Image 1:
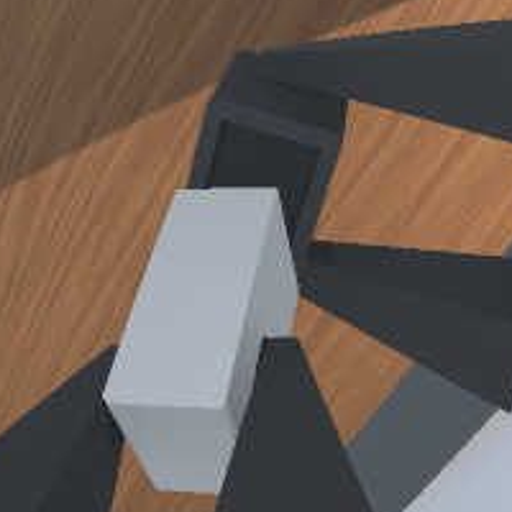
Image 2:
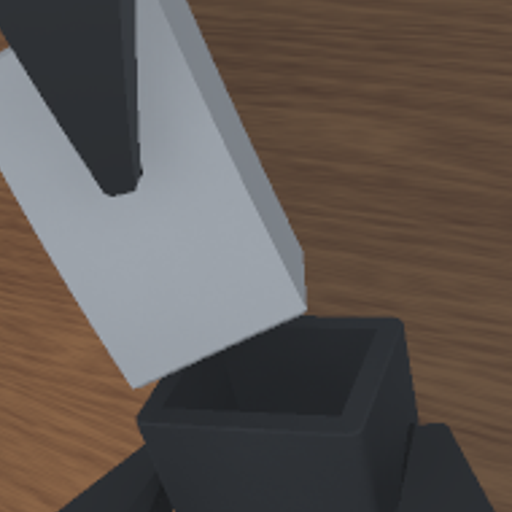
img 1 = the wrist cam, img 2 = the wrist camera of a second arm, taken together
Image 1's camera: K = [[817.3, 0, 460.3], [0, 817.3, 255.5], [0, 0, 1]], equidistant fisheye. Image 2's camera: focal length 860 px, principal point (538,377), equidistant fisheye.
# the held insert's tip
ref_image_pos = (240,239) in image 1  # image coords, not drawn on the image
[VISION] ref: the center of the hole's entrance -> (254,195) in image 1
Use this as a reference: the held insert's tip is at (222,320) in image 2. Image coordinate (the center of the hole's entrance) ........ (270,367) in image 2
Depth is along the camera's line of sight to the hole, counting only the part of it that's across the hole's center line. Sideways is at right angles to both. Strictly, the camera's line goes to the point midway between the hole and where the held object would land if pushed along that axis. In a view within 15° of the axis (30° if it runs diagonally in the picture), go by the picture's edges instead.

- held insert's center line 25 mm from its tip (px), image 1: (217,325)
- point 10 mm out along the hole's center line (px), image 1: (247,216)
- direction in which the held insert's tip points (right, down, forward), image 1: [0.00, -0.70, 0.71]
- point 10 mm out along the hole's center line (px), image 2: (257,317)
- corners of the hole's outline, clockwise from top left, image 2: (213,326), (377,329), (340,416), (161,407)
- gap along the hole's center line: 9.3 mm
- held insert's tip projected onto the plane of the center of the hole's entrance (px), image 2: (236,365)
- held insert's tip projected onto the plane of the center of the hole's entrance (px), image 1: (246,219)
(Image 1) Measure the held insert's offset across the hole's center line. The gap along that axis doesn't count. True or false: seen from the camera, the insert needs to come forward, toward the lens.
True
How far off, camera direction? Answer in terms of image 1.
6.6 mm too far from the camera.
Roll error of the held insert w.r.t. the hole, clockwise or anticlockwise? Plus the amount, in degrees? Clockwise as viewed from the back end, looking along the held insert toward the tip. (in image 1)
anticlockwise, 22 degrees
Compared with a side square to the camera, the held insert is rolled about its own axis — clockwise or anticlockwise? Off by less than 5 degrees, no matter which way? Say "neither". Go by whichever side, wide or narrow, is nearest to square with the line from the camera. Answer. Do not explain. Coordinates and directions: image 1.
anticlockwise
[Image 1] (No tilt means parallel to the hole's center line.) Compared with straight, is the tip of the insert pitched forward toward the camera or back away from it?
The tip is pitched forward toward the camera.
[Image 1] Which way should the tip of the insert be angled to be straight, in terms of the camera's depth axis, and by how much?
Away from the camera, 14°
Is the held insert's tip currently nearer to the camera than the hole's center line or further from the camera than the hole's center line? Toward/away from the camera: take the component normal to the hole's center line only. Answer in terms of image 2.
further
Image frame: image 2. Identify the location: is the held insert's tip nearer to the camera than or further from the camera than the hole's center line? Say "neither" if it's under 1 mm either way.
further
